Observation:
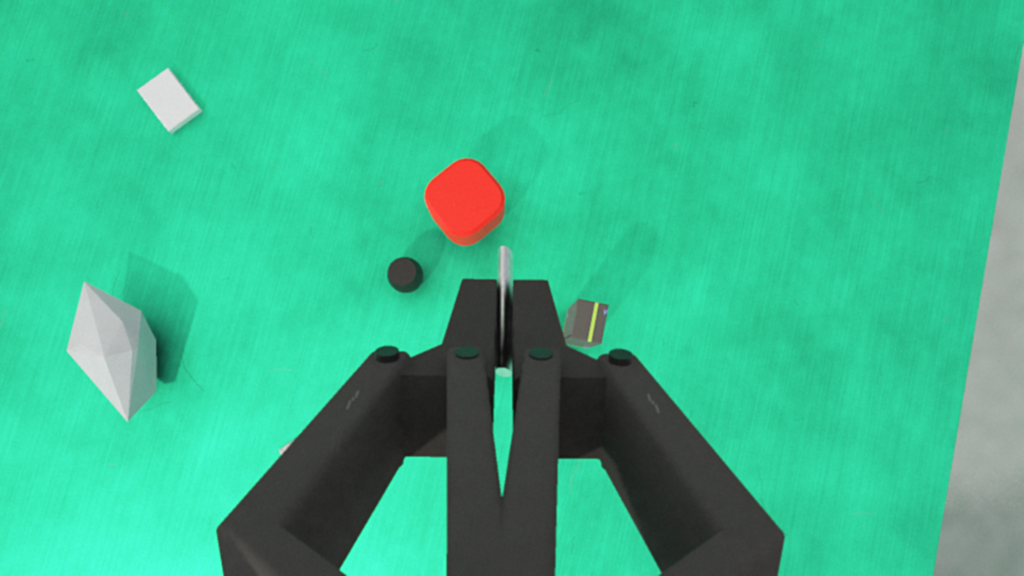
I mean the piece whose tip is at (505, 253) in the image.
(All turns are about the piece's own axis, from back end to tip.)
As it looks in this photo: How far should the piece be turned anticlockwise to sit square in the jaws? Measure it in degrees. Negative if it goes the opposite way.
-7
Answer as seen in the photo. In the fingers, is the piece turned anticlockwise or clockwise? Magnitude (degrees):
7° anticlockwise
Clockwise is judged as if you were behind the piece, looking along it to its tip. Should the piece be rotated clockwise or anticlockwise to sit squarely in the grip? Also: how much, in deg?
7° clockwise
